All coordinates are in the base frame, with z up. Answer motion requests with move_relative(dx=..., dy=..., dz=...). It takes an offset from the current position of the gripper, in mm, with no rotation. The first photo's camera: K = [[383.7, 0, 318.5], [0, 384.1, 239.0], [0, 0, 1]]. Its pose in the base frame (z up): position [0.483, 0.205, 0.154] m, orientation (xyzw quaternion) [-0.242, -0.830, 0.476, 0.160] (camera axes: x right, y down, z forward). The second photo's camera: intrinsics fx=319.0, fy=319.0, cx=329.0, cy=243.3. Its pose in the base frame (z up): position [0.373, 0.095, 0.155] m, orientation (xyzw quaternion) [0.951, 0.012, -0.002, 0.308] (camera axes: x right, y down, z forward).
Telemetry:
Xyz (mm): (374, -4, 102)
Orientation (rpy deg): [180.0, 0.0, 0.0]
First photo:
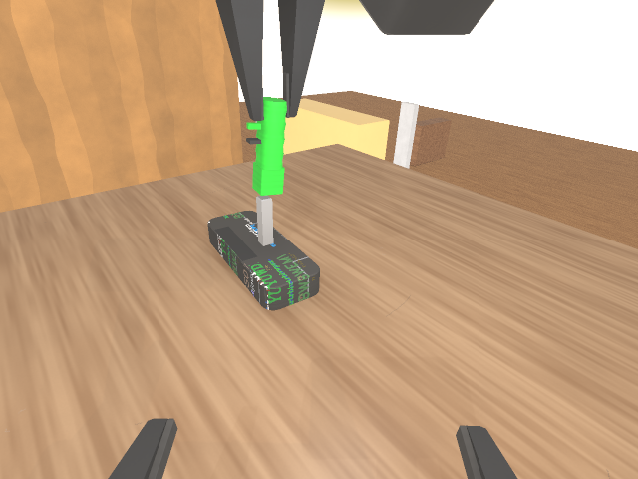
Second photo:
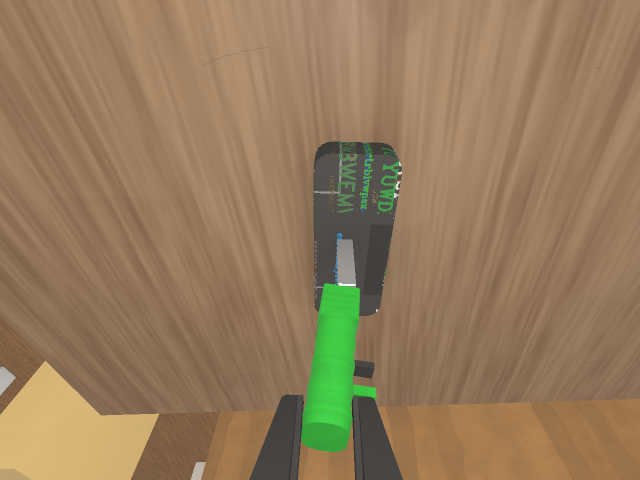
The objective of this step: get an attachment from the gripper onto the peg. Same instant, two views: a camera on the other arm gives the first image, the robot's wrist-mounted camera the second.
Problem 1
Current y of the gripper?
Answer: -4
